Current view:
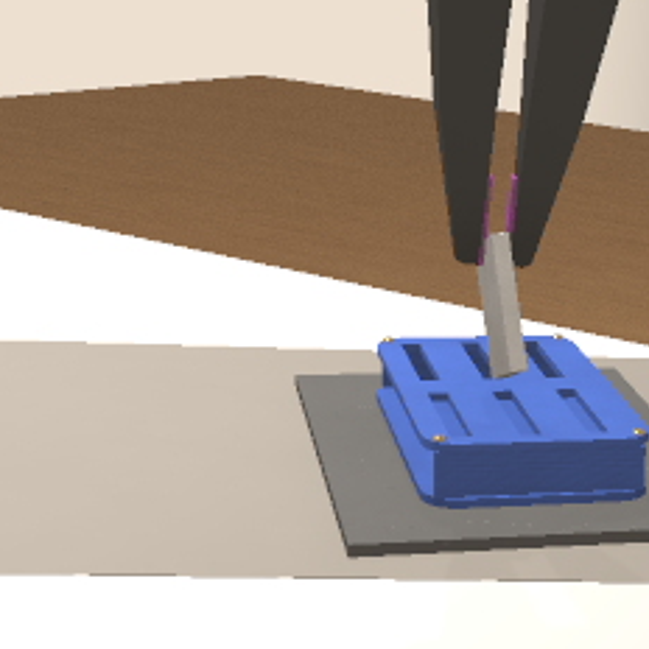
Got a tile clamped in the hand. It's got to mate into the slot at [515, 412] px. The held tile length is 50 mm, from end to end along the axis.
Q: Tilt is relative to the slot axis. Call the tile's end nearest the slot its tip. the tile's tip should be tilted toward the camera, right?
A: no
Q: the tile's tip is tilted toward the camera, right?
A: yes
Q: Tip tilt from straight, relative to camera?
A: 18° toward the camera.
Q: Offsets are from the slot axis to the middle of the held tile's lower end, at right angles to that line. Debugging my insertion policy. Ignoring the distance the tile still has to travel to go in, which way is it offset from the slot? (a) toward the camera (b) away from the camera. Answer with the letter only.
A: b
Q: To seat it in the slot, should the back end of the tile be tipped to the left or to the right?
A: right
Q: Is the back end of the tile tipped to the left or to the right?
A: left
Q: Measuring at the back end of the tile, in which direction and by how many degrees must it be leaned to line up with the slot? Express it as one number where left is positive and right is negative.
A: -10°
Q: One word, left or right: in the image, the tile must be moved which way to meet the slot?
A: right
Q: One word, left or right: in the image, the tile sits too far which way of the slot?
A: left
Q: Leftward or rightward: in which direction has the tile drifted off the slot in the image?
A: Leftward
